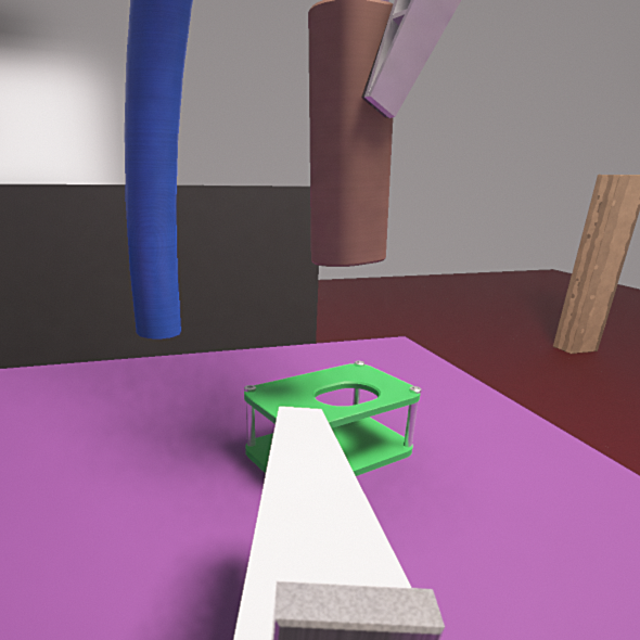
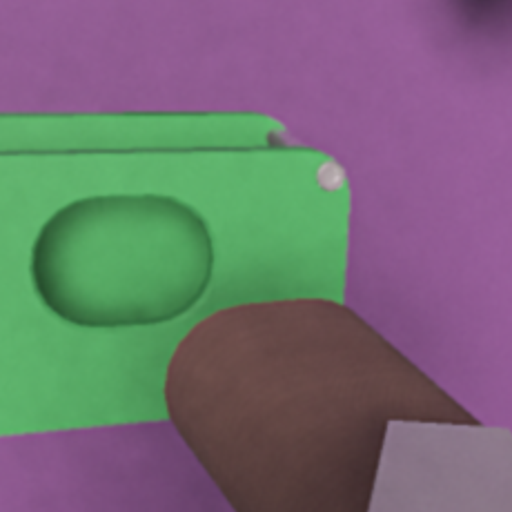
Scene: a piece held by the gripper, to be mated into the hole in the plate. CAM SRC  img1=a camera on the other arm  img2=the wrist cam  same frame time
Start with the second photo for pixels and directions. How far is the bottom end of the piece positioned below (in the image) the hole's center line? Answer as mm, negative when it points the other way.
-2.3
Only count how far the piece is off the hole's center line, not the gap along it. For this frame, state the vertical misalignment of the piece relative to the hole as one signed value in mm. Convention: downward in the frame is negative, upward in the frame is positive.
+2.3 mm
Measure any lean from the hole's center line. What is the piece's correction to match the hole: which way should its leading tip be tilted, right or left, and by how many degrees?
Right, 2 degrees
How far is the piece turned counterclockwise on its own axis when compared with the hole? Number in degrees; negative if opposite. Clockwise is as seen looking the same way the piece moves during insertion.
1
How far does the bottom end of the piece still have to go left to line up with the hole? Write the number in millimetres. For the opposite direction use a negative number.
7.5
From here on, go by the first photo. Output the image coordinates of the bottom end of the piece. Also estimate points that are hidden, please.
[348, 261]
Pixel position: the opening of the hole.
[346, 393]
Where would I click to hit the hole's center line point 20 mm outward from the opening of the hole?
[349, 359]
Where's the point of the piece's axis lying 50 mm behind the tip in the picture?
[351, 145]
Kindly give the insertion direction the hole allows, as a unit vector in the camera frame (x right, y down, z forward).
[-0.01, 0.90, 0.44]
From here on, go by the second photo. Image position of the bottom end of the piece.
[270, 375]
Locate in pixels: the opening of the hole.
[126, 264]
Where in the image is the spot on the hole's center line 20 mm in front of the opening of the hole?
[150, 294]
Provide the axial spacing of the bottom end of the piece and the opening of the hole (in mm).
73.3 mm
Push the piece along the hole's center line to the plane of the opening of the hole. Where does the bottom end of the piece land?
[159, 249]
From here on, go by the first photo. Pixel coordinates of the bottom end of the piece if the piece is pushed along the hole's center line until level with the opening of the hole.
[340, 397]
